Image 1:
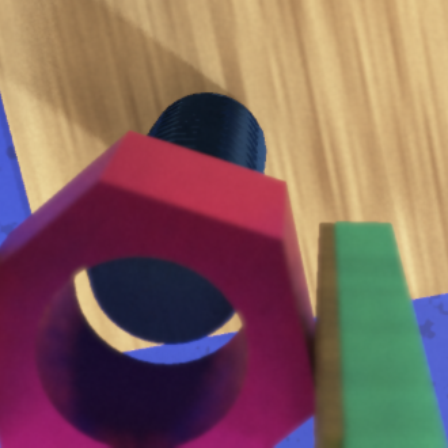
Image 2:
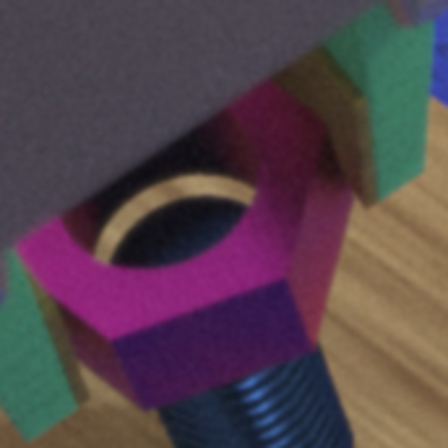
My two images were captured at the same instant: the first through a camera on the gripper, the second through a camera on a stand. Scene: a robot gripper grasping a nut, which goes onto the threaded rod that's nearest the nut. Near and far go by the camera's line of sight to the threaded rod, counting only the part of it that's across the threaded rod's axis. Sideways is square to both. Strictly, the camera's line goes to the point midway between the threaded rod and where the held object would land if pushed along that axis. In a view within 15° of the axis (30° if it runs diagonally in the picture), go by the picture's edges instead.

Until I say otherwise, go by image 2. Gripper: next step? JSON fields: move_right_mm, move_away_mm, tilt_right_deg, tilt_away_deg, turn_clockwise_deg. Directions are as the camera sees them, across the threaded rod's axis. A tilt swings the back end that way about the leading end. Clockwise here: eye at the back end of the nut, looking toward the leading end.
{"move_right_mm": 0.0, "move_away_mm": 0.0, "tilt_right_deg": 0, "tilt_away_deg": 0, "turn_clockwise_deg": 0}
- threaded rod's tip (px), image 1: (168, 272)
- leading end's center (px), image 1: (165, 280)
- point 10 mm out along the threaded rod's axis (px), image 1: (152, 323)
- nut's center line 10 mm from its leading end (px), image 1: (148, 333)
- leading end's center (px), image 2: (190, 259)
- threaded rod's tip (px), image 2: (193, 269)
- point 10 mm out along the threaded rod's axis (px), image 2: (170, 212)
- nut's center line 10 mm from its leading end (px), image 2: (166, 202)
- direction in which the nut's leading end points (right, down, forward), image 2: [0.04, 0.56, 0.83]
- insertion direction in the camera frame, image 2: [0.04, 0.56, 0.83]
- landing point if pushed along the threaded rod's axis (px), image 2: (194, 269)
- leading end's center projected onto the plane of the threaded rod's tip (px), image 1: (168, 272)
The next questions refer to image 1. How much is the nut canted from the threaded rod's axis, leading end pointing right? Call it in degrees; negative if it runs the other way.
0
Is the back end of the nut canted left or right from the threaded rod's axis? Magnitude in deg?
0°
